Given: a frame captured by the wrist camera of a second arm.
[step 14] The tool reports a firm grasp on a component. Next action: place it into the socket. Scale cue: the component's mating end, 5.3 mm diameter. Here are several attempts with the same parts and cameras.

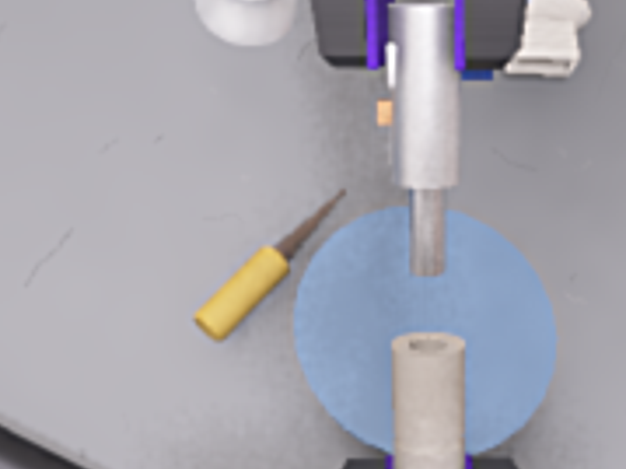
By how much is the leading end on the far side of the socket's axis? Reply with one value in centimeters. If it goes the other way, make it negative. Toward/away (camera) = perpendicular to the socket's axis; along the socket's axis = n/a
0.0
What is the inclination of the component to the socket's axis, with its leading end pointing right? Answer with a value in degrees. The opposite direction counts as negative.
0.0
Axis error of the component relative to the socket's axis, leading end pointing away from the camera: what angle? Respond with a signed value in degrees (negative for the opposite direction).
0.0
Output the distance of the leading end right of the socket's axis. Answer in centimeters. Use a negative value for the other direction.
0.0
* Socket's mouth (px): (428, 344)

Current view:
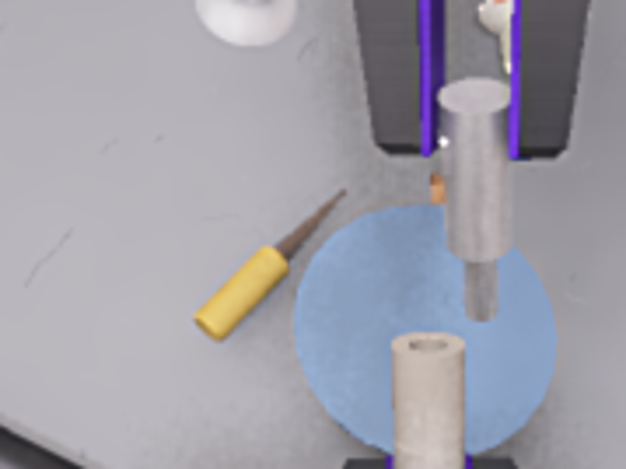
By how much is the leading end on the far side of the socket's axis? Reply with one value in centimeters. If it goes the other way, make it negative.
0.8
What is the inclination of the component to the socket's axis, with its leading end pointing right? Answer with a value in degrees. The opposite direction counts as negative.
2.2
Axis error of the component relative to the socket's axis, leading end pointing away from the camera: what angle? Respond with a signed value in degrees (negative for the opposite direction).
20.2
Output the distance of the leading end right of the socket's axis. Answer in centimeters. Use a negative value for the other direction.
0.8
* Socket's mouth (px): (428, 344)

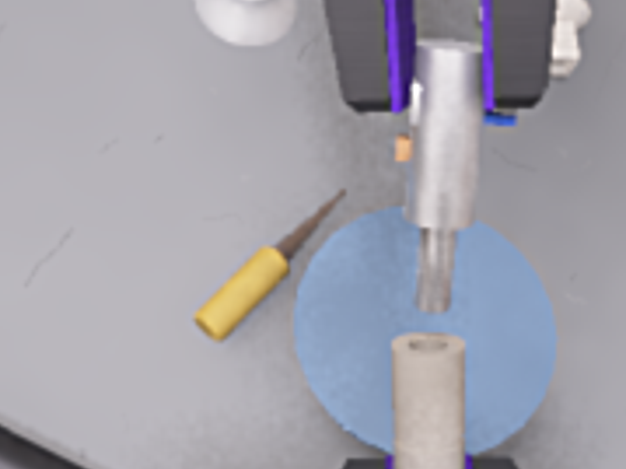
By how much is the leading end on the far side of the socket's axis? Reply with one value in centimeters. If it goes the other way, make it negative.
-0.2
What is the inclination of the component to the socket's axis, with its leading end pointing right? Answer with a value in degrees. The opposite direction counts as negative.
-4.8
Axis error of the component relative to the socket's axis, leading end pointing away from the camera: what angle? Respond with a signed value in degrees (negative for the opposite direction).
2.8
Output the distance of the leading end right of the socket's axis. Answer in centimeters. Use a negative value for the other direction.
0.1
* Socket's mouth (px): (428, 344)
